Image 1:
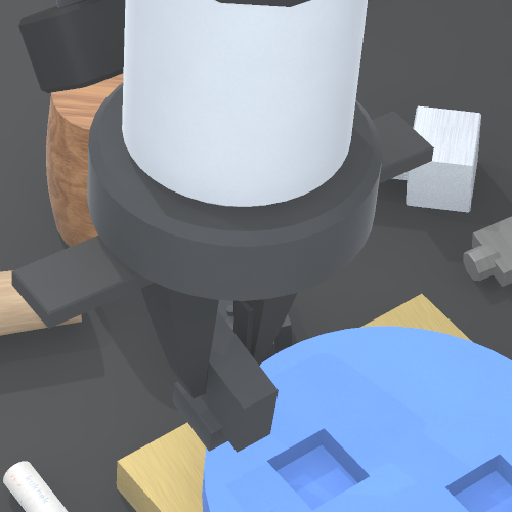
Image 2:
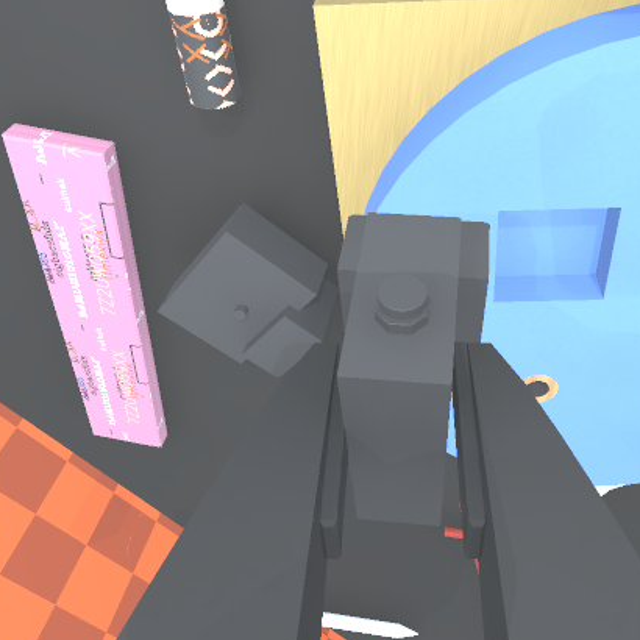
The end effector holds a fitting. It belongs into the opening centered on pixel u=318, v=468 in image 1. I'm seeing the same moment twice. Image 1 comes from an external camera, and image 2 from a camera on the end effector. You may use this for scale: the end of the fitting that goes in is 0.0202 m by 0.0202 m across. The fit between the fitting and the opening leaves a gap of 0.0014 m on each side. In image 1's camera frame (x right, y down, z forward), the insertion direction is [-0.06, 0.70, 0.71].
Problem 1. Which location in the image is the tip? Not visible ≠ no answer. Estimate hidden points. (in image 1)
[218, 412]

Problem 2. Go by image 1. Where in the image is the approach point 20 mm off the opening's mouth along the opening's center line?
[324, 428]

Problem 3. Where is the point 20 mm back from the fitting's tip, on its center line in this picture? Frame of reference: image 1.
[223, 378]

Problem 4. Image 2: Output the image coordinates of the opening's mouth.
[553, 257]

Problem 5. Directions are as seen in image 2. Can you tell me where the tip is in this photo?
[418, 264]

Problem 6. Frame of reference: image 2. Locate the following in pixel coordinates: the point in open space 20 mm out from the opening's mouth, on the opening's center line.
[569, 326]

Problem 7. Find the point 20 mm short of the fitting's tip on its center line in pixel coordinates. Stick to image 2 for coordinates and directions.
[406, 370]

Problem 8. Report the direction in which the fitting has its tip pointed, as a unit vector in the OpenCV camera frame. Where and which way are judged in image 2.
[0.09, -0.76, 0.64]

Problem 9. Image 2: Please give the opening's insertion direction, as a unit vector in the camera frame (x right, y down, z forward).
[0.02, -0.67, 0.74]

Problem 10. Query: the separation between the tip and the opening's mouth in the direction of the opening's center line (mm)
26.0

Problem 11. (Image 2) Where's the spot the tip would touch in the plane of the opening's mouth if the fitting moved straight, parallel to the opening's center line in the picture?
[419, 176]

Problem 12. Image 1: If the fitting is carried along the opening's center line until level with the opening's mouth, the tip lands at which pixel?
[213, 465]

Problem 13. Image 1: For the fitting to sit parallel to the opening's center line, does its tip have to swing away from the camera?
No

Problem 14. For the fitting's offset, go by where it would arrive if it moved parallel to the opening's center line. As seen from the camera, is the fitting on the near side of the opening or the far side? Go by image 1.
near

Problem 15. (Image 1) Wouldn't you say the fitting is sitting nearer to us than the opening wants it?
Yes

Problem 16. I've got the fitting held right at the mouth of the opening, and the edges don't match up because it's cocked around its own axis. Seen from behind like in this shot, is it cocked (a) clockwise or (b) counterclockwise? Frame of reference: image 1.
a

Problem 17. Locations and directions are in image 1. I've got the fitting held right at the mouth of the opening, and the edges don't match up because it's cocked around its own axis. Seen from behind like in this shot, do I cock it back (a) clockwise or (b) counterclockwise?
b

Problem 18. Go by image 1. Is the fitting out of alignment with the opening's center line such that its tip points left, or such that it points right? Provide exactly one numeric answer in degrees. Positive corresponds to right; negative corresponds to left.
-2

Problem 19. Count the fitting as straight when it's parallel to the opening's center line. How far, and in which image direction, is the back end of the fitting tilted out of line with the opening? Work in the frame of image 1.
2° to the right

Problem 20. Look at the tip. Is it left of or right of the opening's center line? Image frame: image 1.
Left

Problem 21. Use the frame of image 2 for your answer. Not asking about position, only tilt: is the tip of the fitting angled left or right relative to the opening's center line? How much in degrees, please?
5° right

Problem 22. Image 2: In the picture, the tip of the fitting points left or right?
right
